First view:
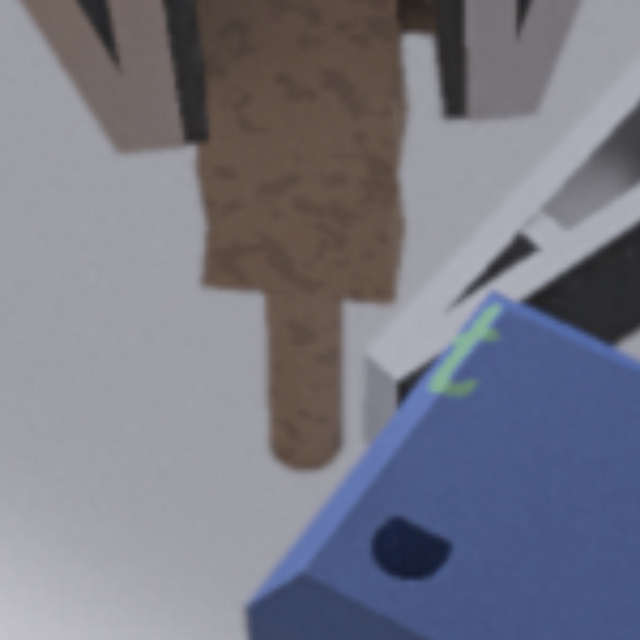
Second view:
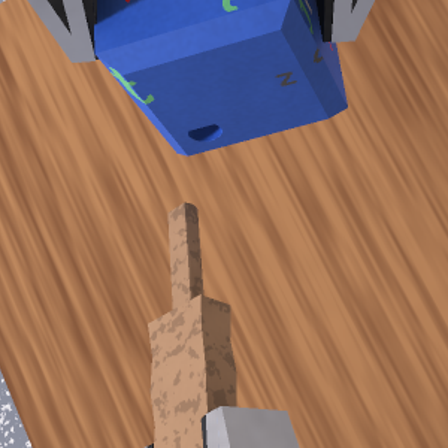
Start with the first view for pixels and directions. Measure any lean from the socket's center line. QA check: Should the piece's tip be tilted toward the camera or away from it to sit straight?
The tip should be tilted 2° away from the camera.
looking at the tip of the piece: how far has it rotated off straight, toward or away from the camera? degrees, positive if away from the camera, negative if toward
-2°
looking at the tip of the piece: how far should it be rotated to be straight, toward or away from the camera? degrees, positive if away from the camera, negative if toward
+2°
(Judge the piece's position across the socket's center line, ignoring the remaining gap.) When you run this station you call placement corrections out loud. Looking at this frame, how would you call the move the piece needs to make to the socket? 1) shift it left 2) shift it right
2
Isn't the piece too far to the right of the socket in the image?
No
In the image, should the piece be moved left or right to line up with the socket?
Right
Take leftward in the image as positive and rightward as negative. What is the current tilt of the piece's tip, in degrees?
2°
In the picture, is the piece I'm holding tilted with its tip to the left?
Yes
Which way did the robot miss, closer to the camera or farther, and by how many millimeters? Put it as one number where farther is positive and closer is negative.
+0.8 mm
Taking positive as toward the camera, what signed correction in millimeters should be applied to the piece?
+0.8 mm
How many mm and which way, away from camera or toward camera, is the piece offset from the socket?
0.8 mm away from the camera.
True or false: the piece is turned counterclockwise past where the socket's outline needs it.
True
